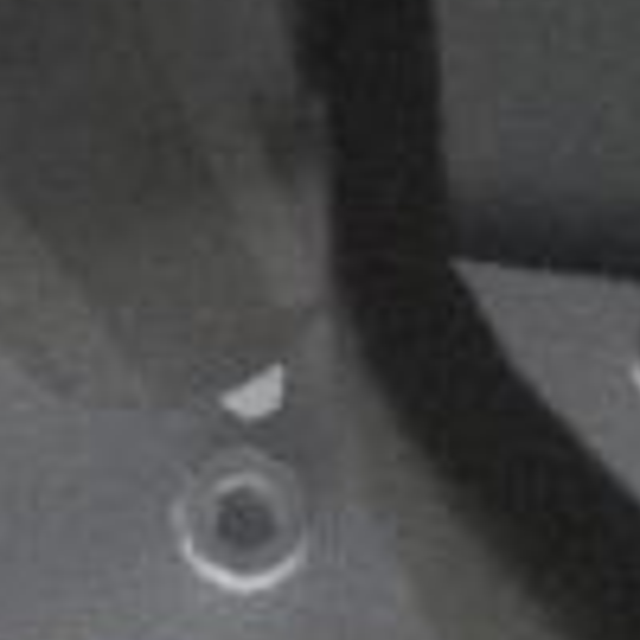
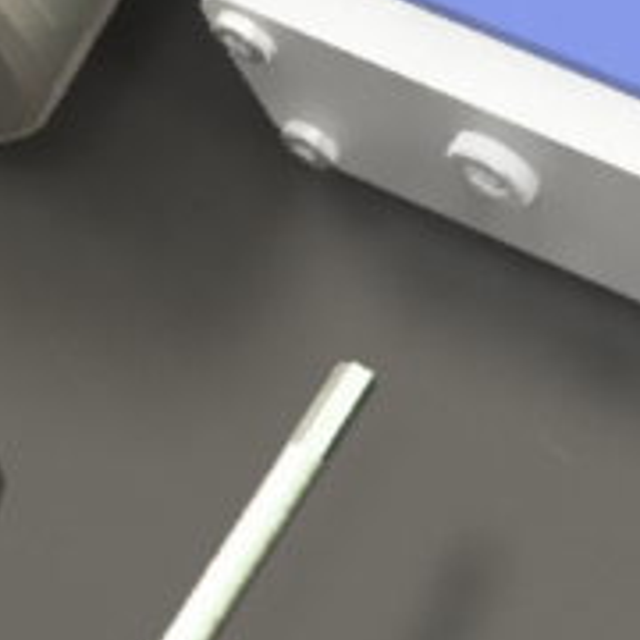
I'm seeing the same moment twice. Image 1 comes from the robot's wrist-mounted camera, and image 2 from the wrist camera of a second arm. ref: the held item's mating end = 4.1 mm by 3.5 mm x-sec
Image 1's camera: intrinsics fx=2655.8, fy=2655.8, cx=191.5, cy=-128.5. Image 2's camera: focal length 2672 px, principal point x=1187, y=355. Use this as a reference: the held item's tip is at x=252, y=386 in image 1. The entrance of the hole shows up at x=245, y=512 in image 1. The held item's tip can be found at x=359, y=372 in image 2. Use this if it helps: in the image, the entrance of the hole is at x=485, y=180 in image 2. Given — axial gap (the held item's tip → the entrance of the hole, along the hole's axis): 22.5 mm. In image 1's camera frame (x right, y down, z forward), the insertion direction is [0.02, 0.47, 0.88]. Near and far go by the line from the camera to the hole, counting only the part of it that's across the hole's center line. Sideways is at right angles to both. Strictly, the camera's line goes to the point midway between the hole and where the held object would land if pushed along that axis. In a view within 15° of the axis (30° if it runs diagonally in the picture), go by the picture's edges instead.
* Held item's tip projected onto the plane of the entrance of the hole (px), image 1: x=252, y=487
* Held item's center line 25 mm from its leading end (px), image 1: x=194, y=282
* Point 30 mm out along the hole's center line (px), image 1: x=245, y=375
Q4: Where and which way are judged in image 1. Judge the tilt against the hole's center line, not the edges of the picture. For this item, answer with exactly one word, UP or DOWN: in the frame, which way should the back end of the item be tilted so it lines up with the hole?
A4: UP
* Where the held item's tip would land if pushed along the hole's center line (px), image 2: x=488, y=188
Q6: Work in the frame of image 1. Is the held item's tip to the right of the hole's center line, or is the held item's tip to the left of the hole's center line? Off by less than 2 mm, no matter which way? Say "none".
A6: none
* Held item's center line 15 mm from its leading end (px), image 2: x=278, y=500
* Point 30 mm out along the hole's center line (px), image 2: x=310, y=429
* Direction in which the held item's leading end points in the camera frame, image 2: [0.35, -0.79, 0.51]
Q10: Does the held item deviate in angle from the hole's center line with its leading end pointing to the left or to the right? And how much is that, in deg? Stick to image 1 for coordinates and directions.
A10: 7 degrees right
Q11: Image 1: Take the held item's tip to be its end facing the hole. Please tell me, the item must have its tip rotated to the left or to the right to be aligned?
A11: To the left.
